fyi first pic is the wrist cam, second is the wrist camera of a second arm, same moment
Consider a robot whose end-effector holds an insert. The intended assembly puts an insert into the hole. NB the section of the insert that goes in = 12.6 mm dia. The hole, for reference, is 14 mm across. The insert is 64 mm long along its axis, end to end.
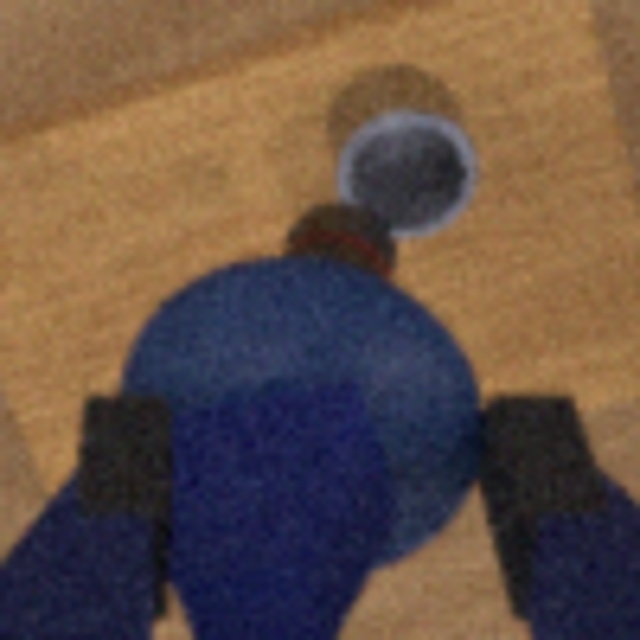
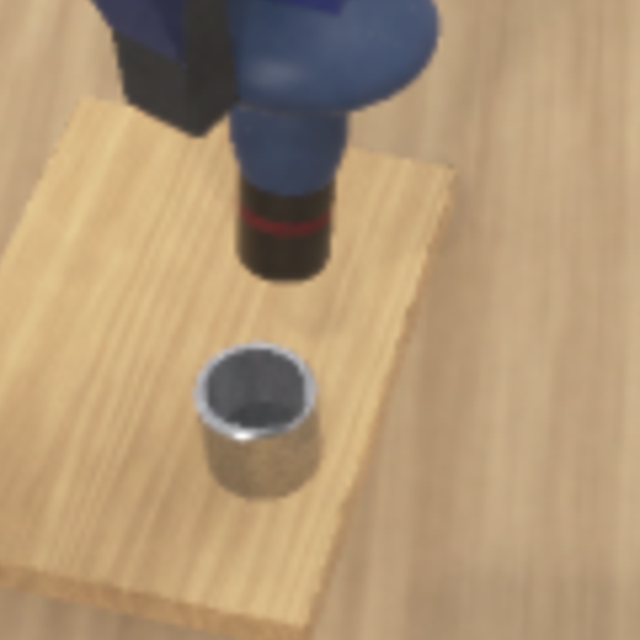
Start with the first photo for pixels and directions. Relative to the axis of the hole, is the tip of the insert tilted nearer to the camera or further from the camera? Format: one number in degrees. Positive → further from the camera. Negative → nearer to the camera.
3
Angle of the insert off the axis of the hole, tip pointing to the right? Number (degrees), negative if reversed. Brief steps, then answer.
Tip at (341, 250)
50 mm back along its center line: (275, 514)
If it were straight, that would be at (387, 524)
The difference has a component of 107.0 px to the left
At about 11.85 px/mm, that's 107.0 / 11.85 = 9.0 mm
Its back end leans asin(9.0 / 50) = 10° that way, so its tip points to the right
Final answer: 10
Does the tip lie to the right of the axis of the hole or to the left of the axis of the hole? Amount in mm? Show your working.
Tip at (341, 250), hole at (407, 178)
Gap along the axis ≈ 18.6 mm
Pushed straight in, it lands at (328, 179)
Its miss has a component of 77.3 px to the left
Scale that way ≈ 8.37 px/mm
Offset = 77.3 / 8.37 = 9.2 mm
Final answer: 9.2 mm left
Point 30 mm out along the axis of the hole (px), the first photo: (440, 299)
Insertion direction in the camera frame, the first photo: [0.00, -0.46, 0.89]
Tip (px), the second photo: (282, 254)
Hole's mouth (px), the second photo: (254, 388)
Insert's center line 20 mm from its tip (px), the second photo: (289, 127)
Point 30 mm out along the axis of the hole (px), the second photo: (232, 240)
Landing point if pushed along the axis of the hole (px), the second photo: (293, 343)
